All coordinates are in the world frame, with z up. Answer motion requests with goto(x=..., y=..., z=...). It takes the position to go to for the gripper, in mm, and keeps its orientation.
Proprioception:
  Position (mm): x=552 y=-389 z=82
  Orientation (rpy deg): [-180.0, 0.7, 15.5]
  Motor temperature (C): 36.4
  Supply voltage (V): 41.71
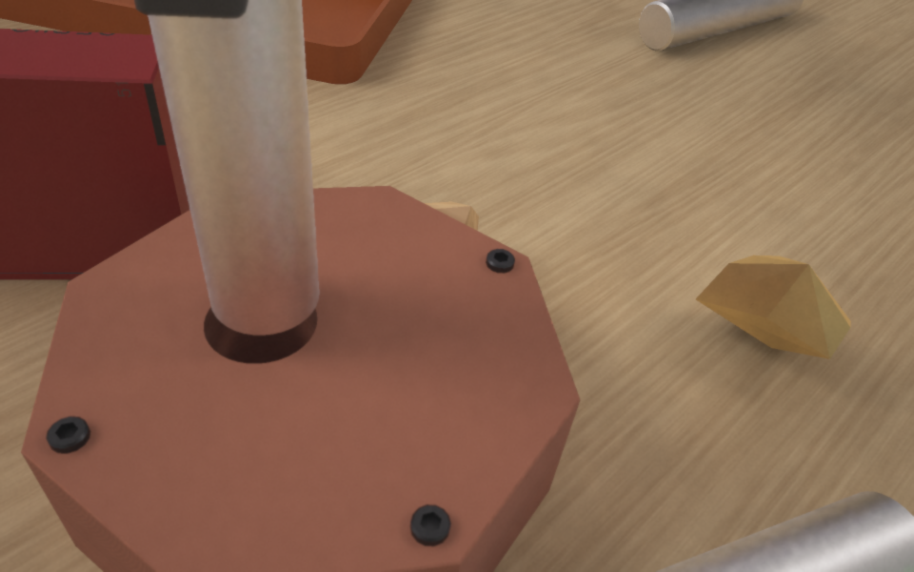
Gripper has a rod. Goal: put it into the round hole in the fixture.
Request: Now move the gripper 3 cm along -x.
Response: goto(x=522, y=-389, z=82)
